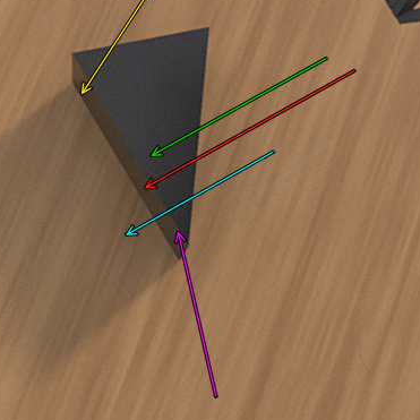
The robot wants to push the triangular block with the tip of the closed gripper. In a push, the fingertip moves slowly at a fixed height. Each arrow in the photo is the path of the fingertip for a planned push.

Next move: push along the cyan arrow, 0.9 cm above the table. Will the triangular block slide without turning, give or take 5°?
No.
